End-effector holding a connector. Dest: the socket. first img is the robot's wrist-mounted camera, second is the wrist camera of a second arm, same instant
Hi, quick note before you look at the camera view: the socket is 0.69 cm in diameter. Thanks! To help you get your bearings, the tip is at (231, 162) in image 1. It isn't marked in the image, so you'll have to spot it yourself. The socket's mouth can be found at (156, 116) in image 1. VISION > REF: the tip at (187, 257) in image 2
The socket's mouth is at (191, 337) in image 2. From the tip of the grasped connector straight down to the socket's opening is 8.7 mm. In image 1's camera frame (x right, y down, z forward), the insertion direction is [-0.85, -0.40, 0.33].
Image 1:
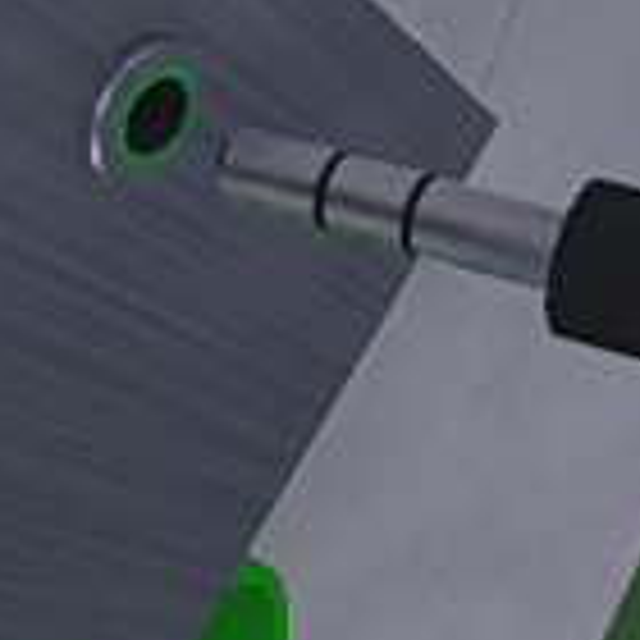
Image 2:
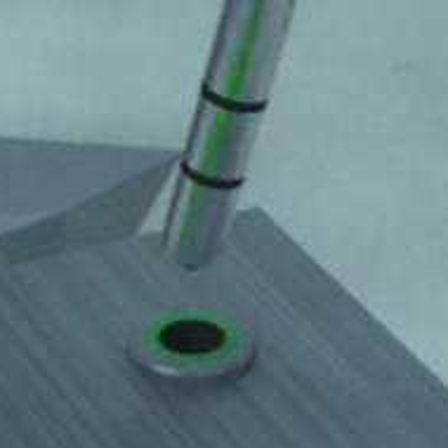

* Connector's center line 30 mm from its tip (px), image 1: (578, 257)
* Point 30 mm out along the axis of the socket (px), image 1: (448, 268)
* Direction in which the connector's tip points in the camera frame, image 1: [-0.95, -0.25, 0.21]
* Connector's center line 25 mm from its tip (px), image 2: (259, 4)
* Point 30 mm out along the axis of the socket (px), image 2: (203, 41)
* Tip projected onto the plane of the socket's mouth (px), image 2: (185, 336)
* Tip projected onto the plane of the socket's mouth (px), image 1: (149, 120)
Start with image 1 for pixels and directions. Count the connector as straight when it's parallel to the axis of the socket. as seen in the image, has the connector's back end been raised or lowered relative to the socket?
it's been raised.
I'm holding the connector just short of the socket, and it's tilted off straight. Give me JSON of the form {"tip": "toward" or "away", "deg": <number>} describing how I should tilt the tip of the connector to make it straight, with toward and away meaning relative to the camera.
{"tip": "away", "deg": 6}
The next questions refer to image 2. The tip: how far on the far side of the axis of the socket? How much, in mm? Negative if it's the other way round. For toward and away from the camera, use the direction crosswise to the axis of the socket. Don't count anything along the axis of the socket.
+0.1
